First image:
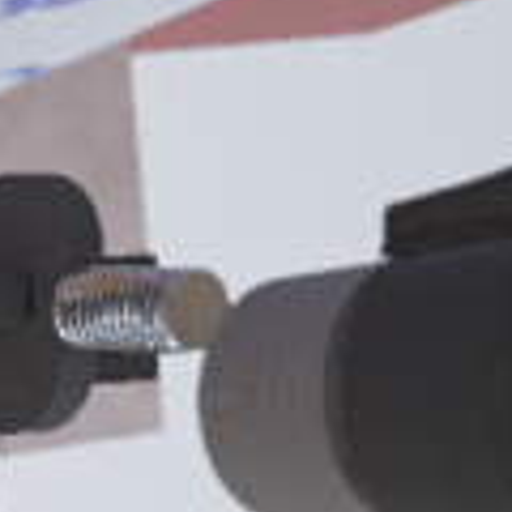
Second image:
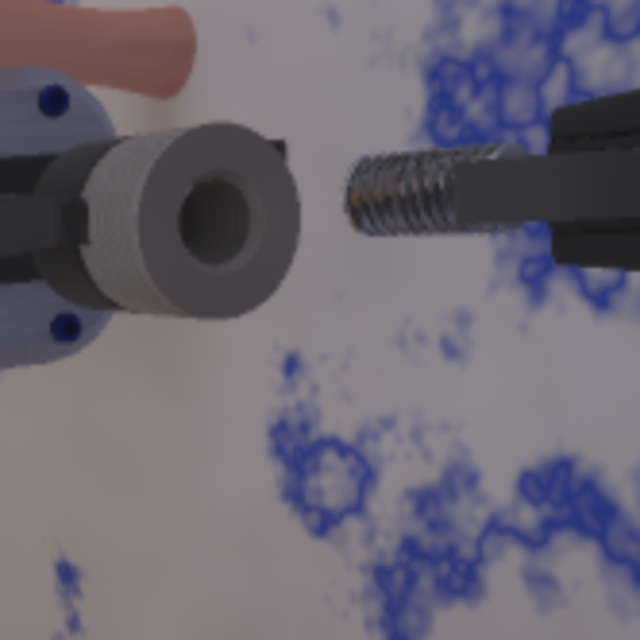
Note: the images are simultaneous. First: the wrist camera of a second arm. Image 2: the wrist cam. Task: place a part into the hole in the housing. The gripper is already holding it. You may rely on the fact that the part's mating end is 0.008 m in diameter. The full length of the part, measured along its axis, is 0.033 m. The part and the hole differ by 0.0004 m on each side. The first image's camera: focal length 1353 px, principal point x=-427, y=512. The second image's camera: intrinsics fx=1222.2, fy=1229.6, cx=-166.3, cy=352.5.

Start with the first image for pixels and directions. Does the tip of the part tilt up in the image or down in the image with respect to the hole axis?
down
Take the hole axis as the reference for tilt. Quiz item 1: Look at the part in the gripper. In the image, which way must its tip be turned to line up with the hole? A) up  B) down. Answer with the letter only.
A
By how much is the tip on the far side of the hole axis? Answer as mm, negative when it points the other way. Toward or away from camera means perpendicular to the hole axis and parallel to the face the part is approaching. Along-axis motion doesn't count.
2.1
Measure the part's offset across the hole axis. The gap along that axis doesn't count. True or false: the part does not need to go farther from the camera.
True
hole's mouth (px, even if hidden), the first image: x=292, y=401
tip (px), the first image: x=198, y=311
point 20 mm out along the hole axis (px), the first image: x=115, y=412
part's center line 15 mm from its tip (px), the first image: x=81, y=307
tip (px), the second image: x=367, y=195
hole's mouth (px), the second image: x=221, y=221
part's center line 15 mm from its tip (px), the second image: x=516, y=187
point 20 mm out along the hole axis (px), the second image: x=366, y=217
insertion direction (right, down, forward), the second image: [-0.34, -0.08, 0.94]
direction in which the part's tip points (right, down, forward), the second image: [-0.47, -0.07, 0.88]
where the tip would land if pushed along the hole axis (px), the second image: x=288, y=199
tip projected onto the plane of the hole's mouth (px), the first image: x=305, y=296
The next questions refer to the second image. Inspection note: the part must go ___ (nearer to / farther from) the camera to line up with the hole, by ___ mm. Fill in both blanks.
Nearer to, 8.4 mm
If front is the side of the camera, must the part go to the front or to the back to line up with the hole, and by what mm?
To the front, 8.4 mm.
